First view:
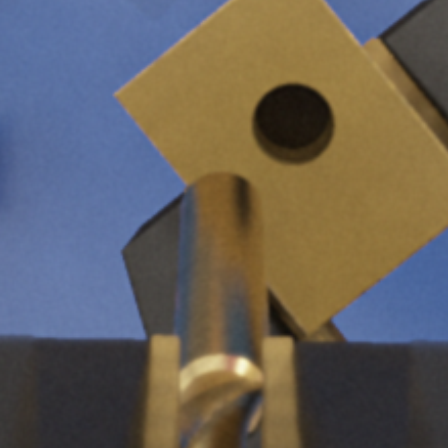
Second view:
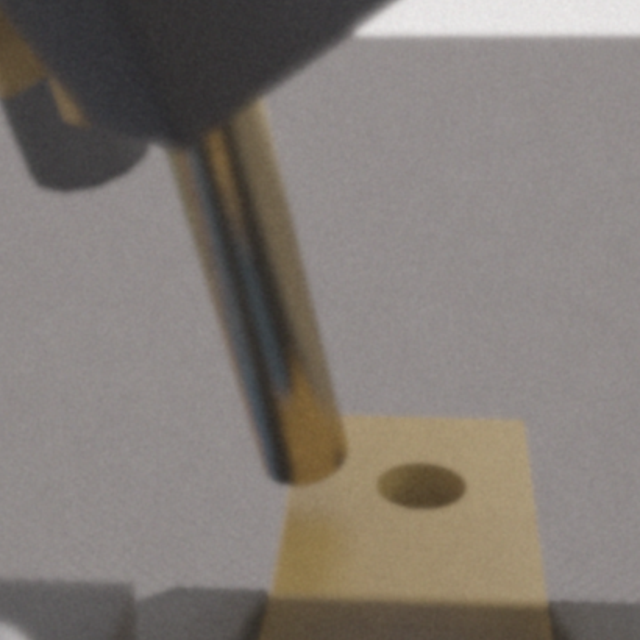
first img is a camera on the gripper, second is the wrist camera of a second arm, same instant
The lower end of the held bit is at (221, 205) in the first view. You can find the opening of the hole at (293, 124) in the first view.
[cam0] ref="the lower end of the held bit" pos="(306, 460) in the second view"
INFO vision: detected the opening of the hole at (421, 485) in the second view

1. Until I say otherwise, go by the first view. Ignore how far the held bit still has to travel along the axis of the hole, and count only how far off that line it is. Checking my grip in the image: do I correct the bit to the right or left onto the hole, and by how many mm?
Right, 4.9 mm
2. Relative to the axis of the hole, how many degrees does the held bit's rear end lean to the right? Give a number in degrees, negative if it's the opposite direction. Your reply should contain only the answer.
2
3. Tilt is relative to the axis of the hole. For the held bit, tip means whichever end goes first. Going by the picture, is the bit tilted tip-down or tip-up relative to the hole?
tip-up
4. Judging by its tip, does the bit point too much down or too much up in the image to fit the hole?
up
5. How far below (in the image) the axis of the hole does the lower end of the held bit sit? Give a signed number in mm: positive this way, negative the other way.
5.5
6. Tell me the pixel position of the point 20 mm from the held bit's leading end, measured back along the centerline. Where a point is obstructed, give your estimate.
(221, 343)
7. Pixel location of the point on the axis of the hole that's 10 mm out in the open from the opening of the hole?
(293, 134)
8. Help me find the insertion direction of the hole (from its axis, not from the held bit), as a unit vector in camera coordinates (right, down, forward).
[0.10, -0.04, 0.99]
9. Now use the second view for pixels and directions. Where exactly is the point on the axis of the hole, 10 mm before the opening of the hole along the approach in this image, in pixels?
(425, 345)
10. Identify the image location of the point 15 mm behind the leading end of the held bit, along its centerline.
(254, 271)
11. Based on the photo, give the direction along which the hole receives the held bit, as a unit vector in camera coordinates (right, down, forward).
[0.00, 0.89, 0.45]
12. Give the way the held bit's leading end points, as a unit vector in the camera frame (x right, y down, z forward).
[0.18, 0.74, 0.65]
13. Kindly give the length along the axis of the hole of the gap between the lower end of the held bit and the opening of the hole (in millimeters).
2.3 mm
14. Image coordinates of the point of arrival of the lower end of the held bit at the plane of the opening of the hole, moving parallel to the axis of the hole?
(307, 491)
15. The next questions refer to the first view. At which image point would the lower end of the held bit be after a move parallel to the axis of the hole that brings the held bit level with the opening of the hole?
(223, 202)
